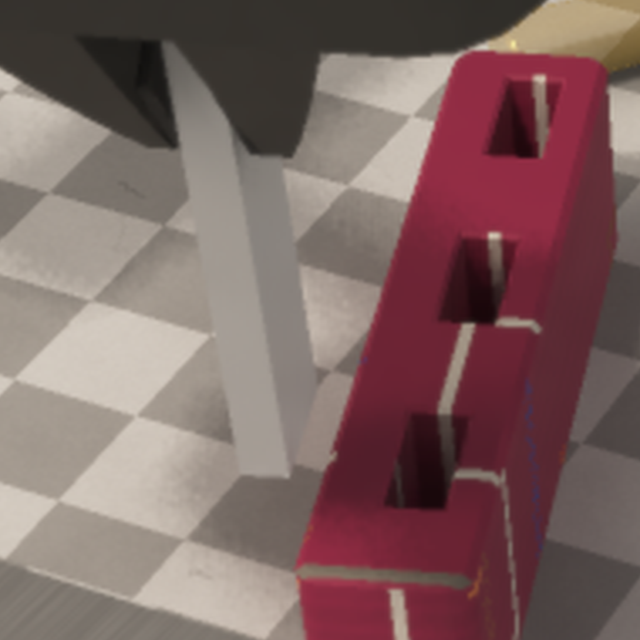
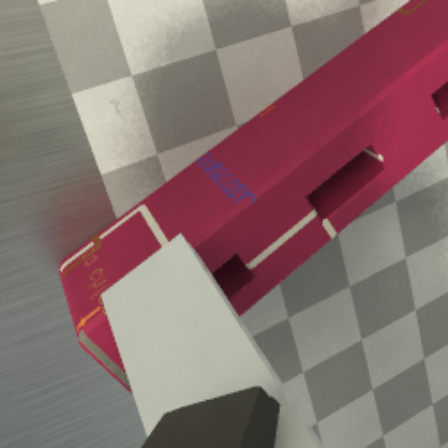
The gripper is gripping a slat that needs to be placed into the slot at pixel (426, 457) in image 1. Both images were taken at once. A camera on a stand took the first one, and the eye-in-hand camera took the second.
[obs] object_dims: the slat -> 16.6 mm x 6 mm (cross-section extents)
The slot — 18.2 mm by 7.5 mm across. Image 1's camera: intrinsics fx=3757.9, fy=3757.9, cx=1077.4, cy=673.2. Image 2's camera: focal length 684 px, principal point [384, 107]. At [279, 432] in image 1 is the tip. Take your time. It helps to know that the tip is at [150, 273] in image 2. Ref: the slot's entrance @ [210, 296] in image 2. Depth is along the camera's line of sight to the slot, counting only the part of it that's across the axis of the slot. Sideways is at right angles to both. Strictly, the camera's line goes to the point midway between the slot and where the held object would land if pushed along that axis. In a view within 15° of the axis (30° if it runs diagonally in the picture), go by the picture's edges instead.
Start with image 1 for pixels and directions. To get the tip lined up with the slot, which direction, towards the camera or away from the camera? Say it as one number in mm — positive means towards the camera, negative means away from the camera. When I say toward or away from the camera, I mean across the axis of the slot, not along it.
0.0
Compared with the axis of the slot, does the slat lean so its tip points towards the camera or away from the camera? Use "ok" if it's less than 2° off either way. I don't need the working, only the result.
ok
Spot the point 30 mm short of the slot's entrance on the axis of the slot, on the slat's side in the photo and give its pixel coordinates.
[405, 262]
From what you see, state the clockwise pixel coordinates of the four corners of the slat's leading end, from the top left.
[270, 386], [318, 389], [290, 478], [240, 476]
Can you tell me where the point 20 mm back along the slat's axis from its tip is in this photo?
[257, 302]
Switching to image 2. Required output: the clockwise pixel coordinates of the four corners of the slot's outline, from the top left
[161, 316], [237, 254], [256, 278], [183, 339]
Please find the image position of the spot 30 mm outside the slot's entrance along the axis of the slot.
[266, 381]
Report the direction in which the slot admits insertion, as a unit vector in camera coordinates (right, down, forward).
[-0.52, -0.24, 0.82]
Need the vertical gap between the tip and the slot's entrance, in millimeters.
6.6
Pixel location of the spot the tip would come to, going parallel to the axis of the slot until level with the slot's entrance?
[142, 258]
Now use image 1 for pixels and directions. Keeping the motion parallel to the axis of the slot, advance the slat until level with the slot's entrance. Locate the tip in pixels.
[285, 473]
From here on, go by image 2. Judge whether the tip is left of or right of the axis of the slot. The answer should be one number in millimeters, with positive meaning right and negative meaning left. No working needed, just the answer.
-7.0
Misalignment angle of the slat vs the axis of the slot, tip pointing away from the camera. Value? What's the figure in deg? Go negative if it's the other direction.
1
